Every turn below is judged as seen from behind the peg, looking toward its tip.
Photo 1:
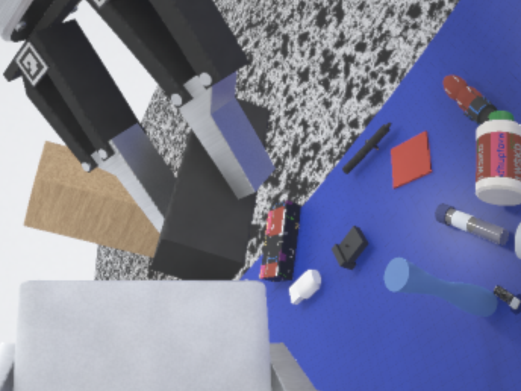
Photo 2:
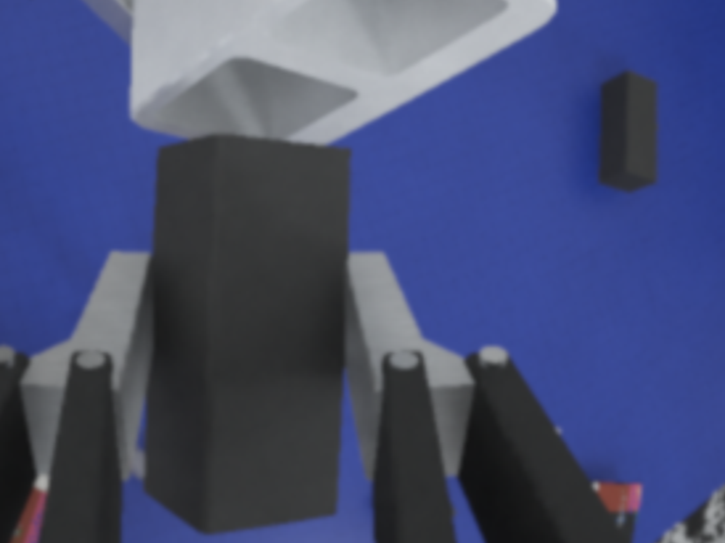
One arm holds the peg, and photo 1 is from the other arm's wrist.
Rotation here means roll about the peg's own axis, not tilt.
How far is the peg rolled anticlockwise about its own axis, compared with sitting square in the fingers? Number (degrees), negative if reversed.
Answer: -29.1

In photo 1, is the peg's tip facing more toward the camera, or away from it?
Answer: toward

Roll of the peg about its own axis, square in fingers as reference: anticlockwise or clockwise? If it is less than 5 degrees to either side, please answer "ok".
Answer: clockwise
